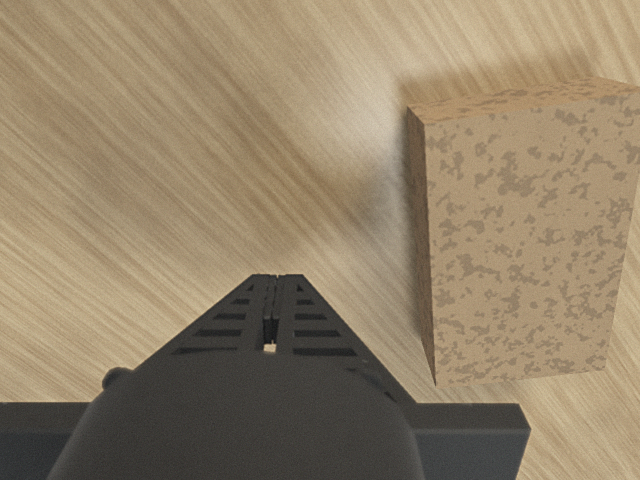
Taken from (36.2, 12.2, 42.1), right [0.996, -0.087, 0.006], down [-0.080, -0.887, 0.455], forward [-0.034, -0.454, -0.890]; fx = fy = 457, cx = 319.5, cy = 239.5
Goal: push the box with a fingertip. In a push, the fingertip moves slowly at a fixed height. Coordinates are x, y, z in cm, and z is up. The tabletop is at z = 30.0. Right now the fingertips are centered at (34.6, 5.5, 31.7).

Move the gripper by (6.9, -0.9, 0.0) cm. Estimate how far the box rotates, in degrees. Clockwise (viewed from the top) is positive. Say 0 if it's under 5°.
-31

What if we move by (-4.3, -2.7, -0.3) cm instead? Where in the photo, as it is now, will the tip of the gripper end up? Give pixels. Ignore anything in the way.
(149, 367)

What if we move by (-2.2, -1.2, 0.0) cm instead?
(206, 329)

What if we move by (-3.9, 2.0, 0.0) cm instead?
(113, 231)

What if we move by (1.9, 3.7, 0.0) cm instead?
(337, 147)

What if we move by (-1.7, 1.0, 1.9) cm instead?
(191, 299)
